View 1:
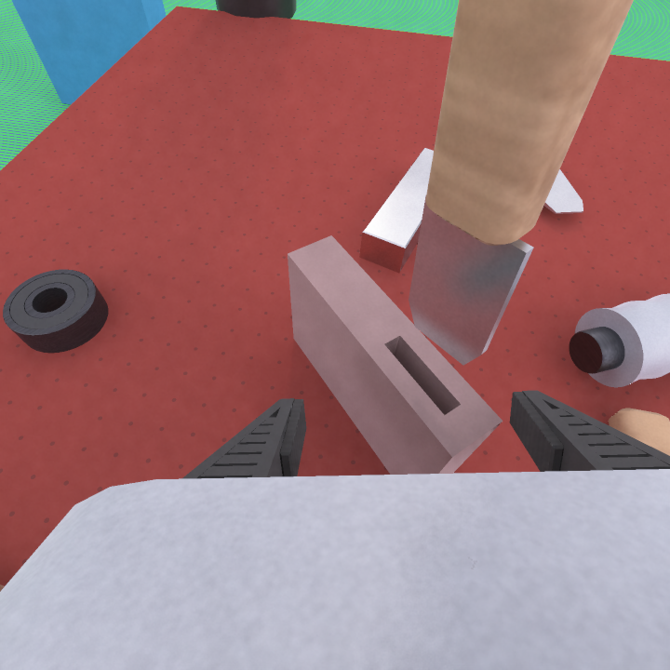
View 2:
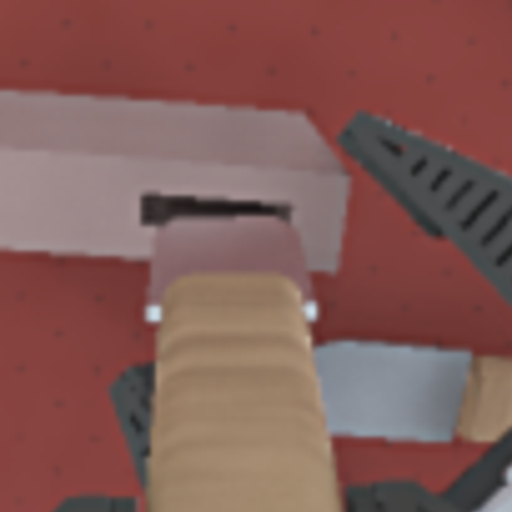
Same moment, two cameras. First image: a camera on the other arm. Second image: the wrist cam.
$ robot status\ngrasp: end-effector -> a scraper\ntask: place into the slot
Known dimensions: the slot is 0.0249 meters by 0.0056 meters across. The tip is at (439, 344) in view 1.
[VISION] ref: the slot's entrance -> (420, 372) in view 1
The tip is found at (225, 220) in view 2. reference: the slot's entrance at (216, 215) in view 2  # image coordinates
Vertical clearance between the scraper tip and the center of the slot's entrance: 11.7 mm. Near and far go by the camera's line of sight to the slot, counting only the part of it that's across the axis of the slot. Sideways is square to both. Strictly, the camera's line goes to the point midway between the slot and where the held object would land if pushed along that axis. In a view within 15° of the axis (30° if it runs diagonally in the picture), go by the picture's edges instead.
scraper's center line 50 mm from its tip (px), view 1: (498, 144)
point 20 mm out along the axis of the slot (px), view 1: (439, 329)
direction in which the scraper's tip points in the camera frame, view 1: [0.03, 0.60, 0.80]
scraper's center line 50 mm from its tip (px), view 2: (234, 357)
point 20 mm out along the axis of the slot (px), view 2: (229, 253)
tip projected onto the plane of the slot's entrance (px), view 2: (218, 199)
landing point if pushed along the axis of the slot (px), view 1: (428, 368)
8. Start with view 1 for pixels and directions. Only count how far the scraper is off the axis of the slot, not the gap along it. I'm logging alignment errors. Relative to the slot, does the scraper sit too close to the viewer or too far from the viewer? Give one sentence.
It sits too far from the viewer.
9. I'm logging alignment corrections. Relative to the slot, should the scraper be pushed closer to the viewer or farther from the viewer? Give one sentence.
It should be pushed closer to the viewer.
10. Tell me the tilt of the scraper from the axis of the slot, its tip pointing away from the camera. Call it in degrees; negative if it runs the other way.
-0.3
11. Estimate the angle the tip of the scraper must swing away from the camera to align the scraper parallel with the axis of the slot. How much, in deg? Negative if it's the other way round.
0.3
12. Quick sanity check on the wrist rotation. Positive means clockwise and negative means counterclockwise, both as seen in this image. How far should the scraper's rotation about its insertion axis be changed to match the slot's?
6.9°
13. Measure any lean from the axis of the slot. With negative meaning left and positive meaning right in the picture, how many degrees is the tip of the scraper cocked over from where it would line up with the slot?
4.8°
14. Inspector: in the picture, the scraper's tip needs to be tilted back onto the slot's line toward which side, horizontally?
Left
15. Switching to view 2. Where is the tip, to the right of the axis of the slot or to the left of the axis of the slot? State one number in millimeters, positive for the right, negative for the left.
1.1
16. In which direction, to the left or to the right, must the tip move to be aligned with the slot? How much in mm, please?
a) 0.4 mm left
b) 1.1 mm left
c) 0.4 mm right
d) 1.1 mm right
b
